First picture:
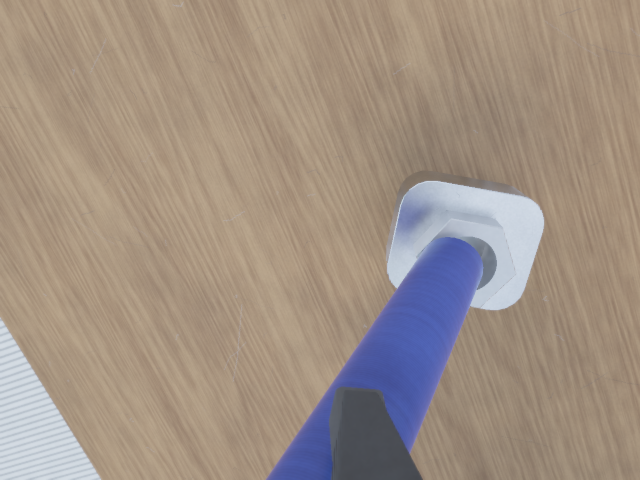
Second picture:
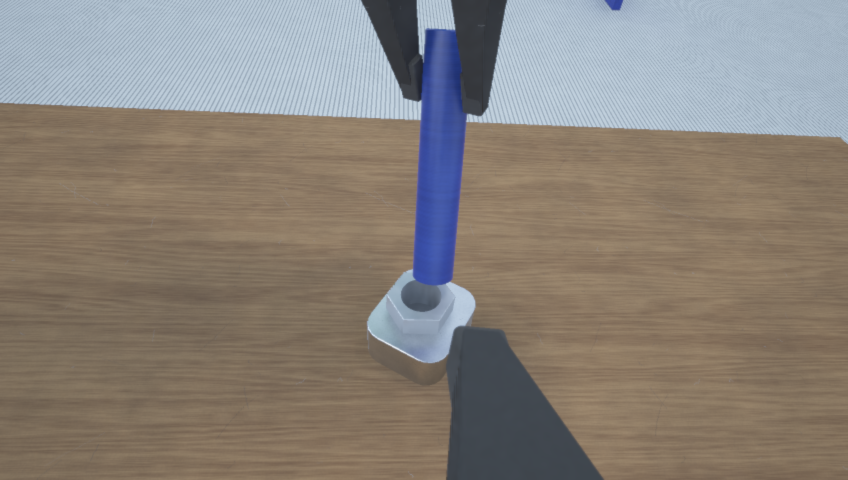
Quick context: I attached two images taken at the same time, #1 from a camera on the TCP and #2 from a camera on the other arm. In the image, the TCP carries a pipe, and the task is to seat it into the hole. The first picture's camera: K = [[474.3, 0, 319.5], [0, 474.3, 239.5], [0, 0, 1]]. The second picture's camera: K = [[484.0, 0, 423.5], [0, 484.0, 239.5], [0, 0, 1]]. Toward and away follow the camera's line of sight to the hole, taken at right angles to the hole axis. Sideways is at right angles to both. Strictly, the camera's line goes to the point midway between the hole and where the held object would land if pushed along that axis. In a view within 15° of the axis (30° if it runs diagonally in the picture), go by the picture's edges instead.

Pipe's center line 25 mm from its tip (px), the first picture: (430, 304)

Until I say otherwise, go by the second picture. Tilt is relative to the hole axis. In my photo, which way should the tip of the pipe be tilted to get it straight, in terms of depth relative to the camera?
Away from the camera

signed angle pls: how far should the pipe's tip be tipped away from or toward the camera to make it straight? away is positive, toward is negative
+22.0°
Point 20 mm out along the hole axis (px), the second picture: (423, 269)

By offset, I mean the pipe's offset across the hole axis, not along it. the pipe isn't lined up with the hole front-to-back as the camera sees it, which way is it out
back, away from the camera

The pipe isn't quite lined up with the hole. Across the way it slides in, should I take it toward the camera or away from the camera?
toward

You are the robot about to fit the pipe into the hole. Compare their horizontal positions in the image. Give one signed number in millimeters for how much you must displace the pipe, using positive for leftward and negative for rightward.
+5 mm
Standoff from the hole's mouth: 10 mm
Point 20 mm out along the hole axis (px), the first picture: (477, 287)
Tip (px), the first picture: (451, 265)
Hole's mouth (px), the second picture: (421, 295)

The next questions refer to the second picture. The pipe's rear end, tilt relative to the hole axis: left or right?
Left

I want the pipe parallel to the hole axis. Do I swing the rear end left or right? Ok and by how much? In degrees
2.5° right
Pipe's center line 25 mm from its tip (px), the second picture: (435, 229)
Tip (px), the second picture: (432, 275)
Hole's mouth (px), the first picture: (465, 264)
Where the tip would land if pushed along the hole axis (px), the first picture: (447, 255)
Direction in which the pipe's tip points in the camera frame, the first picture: [0.46, -0.40, 0.80]
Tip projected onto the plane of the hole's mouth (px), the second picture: (431, 287)
